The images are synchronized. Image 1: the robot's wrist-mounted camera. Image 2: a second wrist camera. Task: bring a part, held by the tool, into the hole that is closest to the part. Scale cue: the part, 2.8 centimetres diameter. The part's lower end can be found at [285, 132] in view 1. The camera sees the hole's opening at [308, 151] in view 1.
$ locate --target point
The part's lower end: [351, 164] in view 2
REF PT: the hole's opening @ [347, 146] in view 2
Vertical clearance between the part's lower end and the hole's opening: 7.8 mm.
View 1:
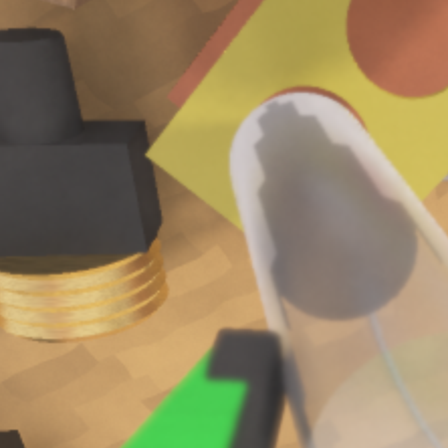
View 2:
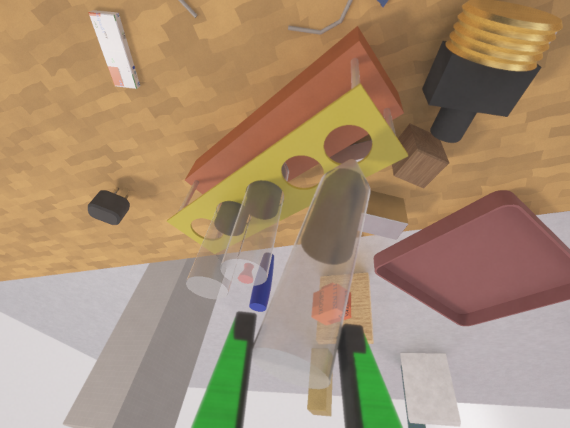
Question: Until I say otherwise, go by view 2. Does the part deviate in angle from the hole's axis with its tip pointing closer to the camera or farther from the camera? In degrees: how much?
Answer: 3° farther

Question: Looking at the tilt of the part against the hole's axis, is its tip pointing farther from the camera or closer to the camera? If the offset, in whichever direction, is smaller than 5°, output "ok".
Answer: ok

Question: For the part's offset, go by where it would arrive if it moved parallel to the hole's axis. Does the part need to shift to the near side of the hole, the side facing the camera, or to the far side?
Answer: near

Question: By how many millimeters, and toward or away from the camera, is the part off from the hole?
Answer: 7.4 mm away from the camera.

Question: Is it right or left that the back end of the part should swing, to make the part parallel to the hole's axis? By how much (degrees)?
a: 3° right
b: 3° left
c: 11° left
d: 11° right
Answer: d
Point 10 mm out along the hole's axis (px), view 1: [306, 165]
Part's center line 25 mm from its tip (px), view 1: [302, 167]
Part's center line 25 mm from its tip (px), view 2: [344, 189]
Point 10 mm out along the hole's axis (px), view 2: [347, 156]
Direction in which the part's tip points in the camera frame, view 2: [0.32, -0.67, 0.67]
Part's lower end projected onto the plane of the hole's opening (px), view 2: [351, 156]
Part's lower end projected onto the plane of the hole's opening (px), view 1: [287, 122]
